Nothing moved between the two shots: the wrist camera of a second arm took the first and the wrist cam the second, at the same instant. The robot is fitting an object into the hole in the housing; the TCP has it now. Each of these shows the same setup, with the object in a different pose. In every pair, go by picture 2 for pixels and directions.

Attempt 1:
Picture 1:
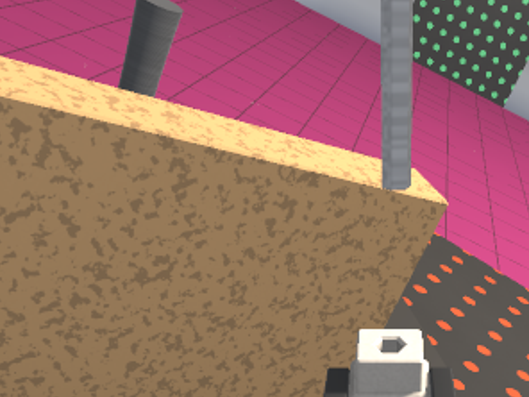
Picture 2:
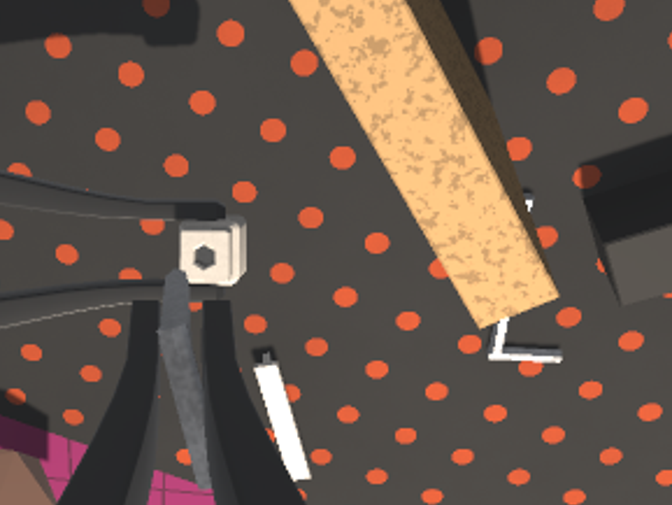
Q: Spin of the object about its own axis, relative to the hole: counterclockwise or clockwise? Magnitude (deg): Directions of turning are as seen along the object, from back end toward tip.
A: Counterclockwise, 15°
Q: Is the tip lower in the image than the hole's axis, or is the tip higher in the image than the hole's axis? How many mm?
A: Lower, 1.0 mm
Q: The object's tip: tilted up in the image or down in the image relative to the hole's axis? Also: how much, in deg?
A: 0°
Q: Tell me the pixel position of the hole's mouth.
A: [203, 256]
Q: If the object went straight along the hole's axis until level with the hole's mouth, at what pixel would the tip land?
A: [200, 260]

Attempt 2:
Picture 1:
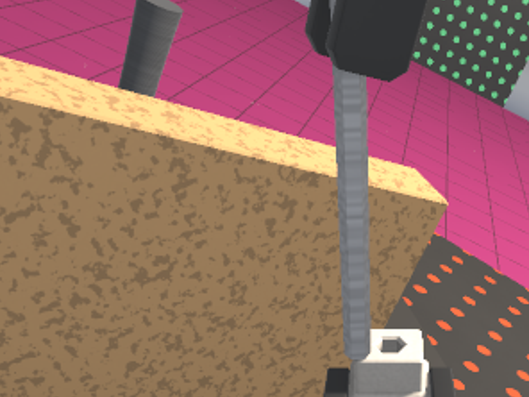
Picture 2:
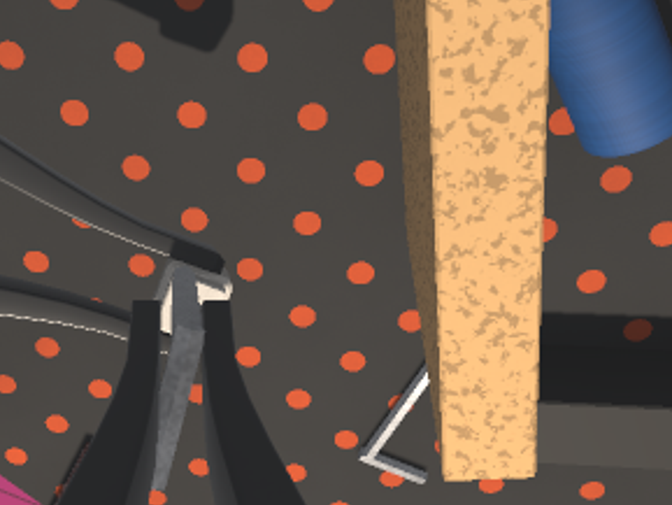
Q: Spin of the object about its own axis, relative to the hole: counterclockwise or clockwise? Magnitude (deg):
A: Counterclockwise, 7°
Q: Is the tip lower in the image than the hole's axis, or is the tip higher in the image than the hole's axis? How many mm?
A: Higher, 6.5 mm
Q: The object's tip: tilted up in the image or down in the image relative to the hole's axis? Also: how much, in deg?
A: 0°
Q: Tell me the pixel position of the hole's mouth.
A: [190, 309]
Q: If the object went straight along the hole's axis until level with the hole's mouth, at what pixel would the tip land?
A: [183, 276]

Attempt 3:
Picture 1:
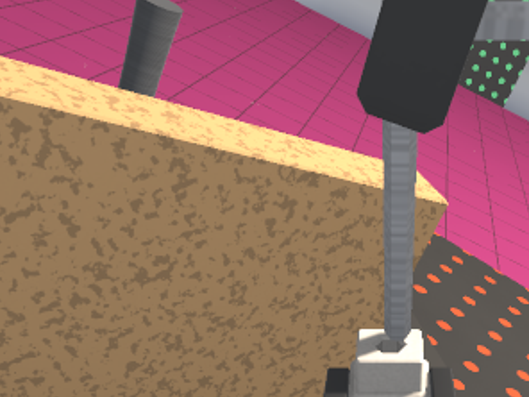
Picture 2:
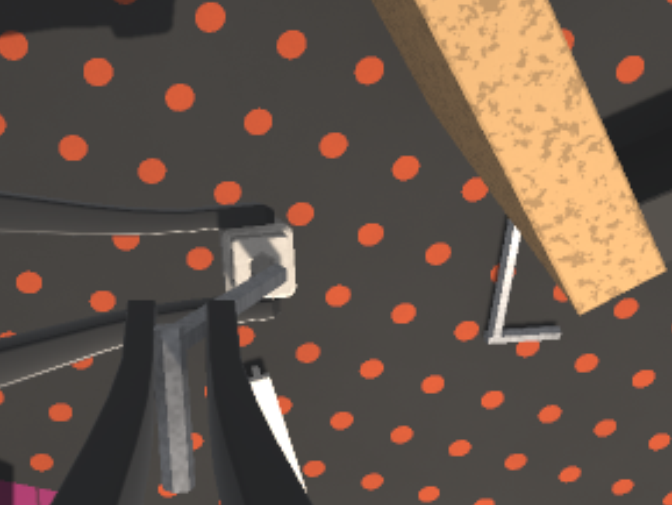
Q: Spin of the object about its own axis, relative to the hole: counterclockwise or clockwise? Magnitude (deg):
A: Clockwise, 1°
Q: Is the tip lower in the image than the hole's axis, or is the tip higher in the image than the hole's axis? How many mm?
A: Lower, 1.2 mm
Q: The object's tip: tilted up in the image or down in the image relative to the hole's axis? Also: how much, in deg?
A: Up, 2°
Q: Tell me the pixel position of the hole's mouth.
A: [262, 267]
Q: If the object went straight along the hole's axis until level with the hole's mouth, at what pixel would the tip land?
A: [276, 274]

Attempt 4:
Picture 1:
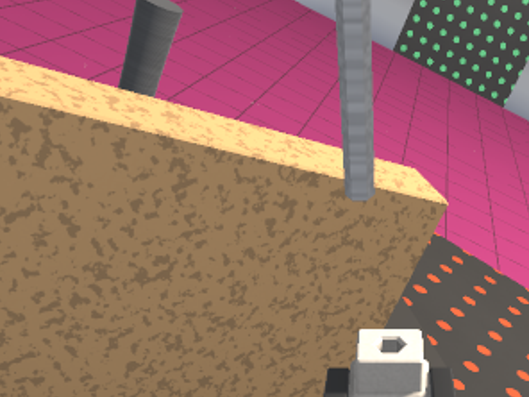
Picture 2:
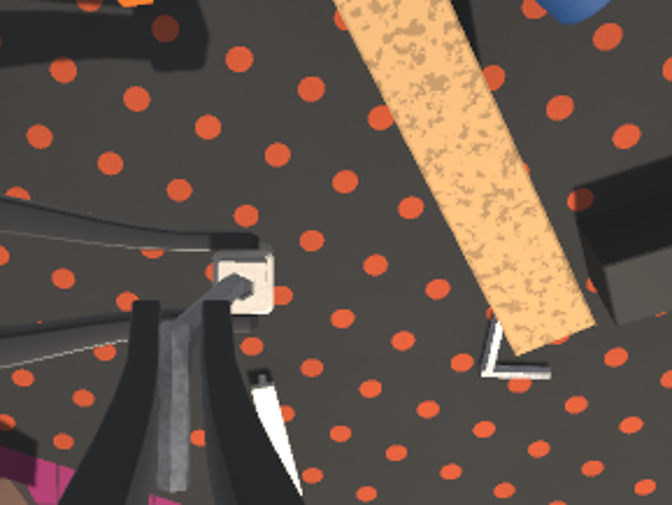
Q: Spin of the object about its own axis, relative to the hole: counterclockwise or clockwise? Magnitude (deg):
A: Clockwise, 1°
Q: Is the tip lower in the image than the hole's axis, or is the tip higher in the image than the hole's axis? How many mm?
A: Higher, 4.6 mm
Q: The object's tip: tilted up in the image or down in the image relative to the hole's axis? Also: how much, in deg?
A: 0°
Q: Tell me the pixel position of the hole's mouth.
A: [241, 287]
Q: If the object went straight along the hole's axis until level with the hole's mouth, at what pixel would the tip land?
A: [239, 266]
